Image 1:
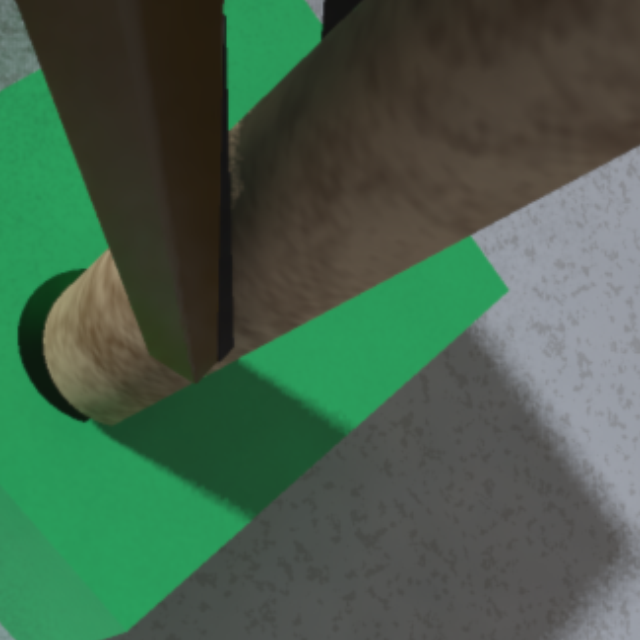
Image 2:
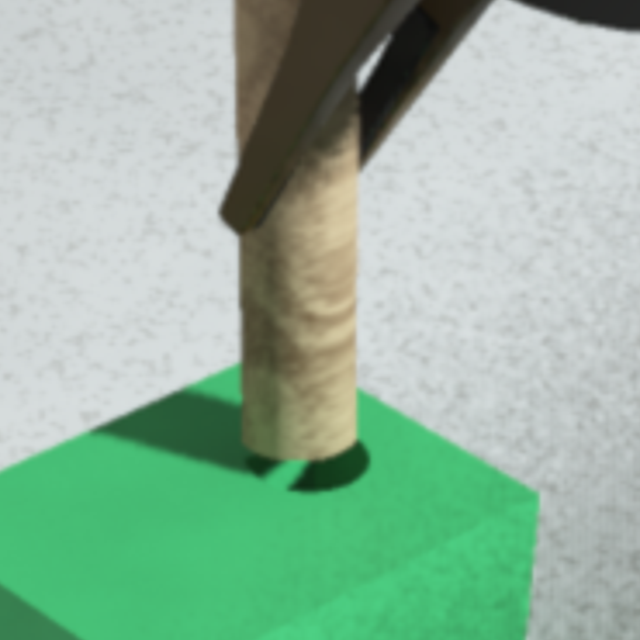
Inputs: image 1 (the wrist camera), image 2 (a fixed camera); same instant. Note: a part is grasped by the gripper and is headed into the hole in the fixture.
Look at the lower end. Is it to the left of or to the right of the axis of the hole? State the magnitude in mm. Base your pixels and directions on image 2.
1.4 mm left
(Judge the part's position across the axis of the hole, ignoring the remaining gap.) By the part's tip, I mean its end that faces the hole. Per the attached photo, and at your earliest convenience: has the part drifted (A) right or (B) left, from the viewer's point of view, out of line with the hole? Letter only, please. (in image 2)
B
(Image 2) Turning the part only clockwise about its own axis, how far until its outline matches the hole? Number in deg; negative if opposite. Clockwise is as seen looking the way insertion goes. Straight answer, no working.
9
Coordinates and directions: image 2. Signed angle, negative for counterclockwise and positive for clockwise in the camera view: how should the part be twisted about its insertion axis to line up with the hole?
9°
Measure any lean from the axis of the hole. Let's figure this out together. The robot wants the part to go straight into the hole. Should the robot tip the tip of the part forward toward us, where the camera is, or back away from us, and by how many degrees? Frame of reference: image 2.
Back away from us, 5 degrees.
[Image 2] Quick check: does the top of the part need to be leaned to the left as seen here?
No.
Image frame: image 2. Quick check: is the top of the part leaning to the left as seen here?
Yes.
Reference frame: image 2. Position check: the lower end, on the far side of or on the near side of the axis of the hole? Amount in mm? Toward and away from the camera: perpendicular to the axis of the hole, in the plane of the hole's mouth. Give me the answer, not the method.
1.3 mm to the far side
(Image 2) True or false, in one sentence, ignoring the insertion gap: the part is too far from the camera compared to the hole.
True, it is too far from the camera.
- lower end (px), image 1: (120, 351)
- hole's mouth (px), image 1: (100, 347)
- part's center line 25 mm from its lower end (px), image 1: (208, 289)
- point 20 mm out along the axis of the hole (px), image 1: (155, 281)
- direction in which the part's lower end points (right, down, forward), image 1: [-0.51, 0.05, 0.86]
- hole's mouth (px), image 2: (306, 457)
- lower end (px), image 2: (298, 433)
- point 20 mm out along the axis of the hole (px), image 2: (312, 337)
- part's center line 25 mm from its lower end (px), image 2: (296, 273)
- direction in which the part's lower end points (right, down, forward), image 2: [0.02, 0.82, 0.58]
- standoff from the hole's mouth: 3.3 mm
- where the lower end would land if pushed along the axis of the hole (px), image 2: (297, 452)
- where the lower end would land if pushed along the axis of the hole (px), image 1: (112, 360)
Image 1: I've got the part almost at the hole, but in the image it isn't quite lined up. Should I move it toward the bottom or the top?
top
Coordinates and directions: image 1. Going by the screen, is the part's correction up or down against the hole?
The correction is up on the screen.
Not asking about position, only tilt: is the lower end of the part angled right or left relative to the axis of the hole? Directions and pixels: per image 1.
left
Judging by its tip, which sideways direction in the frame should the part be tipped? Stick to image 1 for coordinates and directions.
Right
